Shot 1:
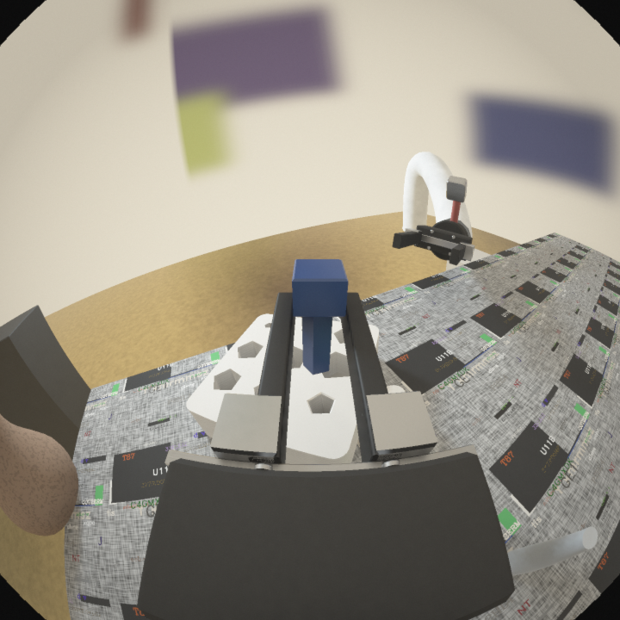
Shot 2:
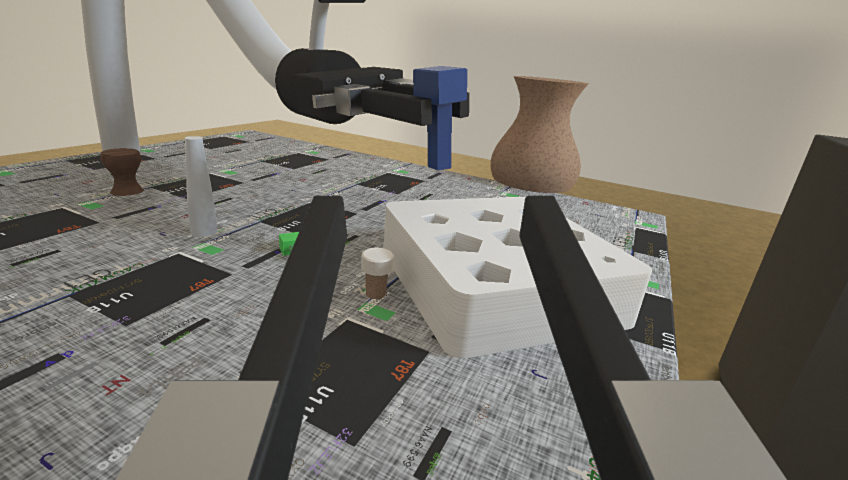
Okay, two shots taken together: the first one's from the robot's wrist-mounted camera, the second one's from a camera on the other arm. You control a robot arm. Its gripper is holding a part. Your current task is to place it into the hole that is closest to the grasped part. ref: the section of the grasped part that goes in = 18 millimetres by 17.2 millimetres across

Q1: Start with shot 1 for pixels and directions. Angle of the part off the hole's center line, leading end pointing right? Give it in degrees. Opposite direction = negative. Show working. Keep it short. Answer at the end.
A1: Leading end at (317, 365)
50 mm back along its center line: (318, 301)
If it were straight, that would be at (308, 301)
The difference has a component of 10.3 px right
At about 1.81 px/mm, that's 10.3 / 1.81 = 5.7 mm
Its back end leans asin(5.7 / 50) = 7° that way, so its leading end points left
So: -7
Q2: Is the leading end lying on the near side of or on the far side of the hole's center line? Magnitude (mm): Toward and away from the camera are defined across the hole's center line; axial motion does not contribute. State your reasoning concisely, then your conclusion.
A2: Shot 1: leading end at (317, 365), hole at (321, 403)
Shot 2: leading end at (440, 167), hole at (435, 218)
Let g be the gap along the axis, d the offset away from shot 1's camera, and s the offset to the right in shot 1
s ≈ 1.1 mm
In shot 1 it looks 25.6 mm out along the axis: 0.6 g + 0.8 d = 25.6
In shot 2 it looks 39.2 mm out along the axis: 0.93 g - 0.24 d - 0.27 s = 39.2
Solving: g = 42.5 mm, d = 0.1 mm
So: far side, 0.1 mm
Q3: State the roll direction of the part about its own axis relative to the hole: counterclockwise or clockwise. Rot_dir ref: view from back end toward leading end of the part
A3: counterclockwise
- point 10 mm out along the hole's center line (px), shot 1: (319, 395)
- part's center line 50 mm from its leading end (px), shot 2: (440, 98)
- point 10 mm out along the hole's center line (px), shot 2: (436, 207)
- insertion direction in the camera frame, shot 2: [-0.08, 0.92, 0.37]
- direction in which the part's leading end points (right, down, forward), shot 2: [0.02, 0.90, 0.43]
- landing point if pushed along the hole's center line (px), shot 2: (434, 219)
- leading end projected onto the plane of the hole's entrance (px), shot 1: (322, 403)
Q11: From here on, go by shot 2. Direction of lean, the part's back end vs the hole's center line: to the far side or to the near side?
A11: near side
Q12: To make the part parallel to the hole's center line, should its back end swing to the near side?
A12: no
